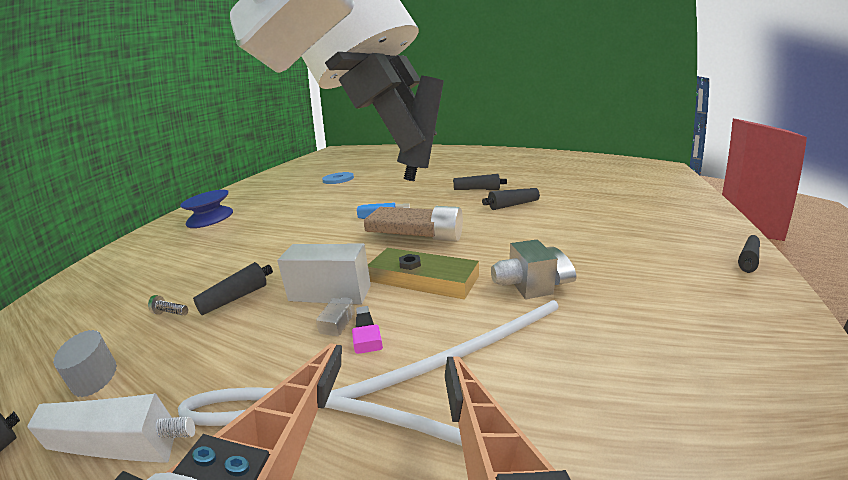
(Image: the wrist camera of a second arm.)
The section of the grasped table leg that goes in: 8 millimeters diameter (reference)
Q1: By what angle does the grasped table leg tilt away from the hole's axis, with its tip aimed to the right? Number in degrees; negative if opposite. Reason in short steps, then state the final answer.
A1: Tip at [409, 179]
50 mm back along its center line: [426, 104]
If it were straight, that would be at [403, 102]
The difference has a component of 22.9 px to the right
At about 1.61 px/mm, that's 22.9 / 1.61 = 14.2 mm
Its rear end leans asin(14.2 / 50) = 16° that way, so its tip points to the left
Answer: -16

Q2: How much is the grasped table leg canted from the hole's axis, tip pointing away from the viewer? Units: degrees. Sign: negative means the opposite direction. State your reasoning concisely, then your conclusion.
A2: If it were straight, the grasped table leg would be seen about 75° from end-on
It's seen about 79° from end-on
Its rear end leans 79 - 75 = 4° away from the viewer, so its tip points toward the viewer
Answer: -4

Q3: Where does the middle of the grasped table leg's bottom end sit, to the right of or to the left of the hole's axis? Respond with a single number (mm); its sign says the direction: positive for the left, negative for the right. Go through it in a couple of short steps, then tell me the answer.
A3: Tip at [409, 179], hole at [409, 259]
Gap along the axis ≈ 58.2 mm
Pushed straight in, it lands at [415, 259]
Its miss has a component of 5.7 px to the right
Scale that way ≈ 1.41 px/mm
Offset = 5.7 / 1.41 = 4.0 mm
Answer: -4.0

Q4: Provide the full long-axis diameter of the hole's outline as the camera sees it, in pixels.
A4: 12

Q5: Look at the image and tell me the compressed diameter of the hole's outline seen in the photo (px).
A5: 6

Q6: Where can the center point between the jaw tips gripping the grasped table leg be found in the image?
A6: [420, 143]

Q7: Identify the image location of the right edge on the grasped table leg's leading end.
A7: [414, 180]

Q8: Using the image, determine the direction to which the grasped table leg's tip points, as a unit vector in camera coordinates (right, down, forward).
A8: [-0.22, 0.91, 0.35]

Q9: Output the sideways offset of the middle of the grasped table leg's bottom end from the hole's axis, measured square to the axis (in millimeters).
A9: 4.2
